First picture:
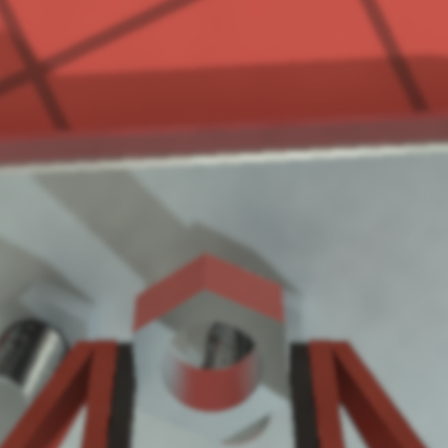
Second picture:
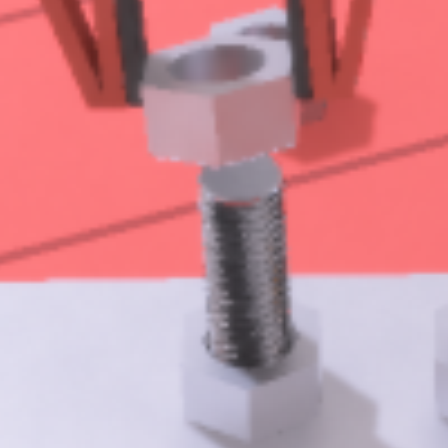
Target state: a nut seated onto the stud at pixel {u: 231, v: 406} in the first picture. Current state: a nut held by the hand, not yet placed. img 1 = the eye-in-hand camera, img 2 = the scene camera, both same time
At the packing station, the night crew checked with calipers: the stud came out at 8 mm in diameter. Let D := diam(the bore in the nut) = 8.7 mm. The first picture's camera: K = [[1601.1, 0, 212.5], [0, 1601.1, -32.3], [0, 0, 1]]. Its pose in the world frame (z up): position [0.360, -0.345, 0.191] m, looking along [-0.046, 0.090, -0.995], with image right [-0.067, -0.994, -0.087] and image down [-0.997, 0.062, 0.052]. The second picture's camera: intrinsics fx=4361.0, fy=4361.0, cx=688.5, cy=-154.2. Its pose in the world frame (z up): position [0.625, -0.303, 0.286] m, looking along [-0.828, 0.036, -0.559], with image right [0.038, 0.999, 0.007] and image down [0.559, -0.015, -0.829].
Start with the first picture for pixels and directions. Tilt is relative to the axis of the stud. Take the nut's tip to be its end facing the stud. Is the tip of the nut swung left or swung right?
It's swung left.
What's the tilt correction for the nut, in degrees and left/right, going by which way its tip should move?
8.3° right
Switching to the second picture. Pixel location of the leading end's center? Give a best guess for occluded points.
x=226, y=135
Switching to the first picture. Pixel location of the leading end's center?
x=211, y=326
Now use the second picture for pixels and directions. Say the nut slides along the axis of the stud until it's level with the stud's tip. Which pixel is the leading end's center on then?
x=234, y=255
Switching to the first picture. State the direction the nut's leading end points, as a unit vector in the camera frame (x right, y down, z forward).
[0.00, -0.30, 0.96]
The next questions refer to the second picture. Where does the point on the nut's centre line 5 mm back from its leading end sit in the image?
x=220, y=83
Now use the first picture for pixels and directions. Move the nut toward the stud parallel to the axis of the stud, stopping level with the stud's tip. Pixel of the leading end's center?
x=224, y=288
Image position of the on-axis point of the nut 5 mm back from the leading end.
x=211, y=356
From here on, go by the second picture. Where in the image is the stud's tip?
x=240, y=174
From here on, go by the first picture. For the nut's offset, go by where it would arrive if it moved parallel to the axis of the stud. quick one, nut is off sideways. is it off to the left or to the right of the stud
to the left
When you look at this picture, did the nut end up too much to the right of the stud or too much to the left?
left
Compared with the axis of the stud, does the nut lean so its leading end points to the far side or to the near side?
Near side
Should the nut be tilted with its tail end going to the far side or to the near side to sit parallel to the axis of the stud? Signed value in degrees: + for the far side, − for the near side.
-12.6
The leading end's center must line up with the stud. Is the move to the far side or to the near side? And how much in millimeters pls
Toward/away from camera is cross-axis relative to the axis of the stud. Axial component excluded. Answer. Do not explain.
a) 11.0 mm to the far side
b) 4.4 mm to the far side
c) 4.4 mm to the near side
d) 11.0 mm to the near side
a
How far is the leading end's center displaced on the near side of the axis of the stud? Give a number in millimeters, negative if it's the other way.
11.0
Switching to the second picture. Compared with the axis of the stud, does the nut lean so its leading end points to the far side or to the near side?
Near side
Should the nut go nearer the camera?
No
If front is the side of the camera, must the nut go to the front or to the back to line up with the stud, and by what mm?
To the back, 11.6 mm.
